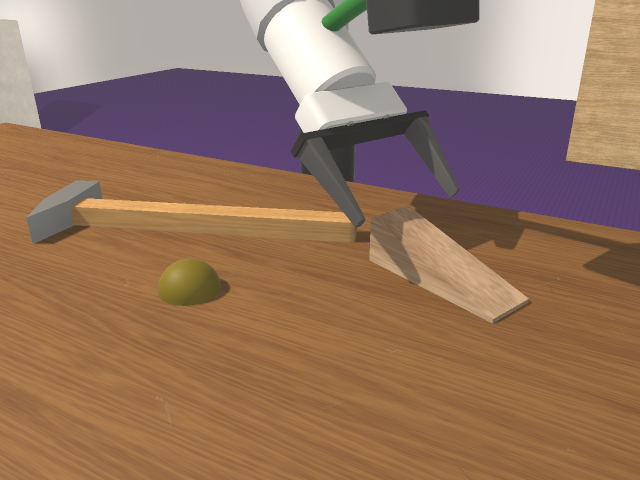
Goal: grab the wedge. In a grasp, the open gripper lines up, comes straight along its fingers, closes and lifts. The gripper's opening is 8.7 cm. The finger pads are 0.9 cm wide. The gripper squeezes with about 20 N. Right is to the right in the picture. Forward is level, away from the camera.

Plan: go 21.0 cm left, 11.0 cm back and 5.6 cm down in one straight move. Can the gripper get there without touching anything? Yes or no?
No
